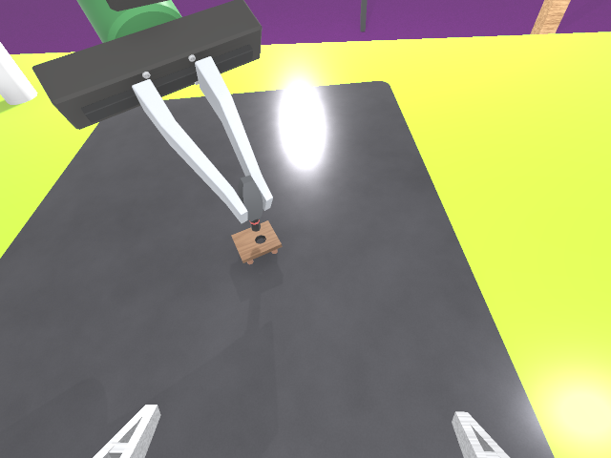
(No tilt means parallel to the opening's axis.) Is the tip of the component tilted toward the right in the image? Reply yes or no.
no
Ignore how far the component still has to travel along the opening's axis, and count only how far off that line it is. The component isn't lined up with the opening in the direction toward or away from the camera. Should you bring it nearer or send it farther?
Nearer
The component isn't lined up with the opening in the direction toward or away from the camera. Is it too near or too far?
Too far
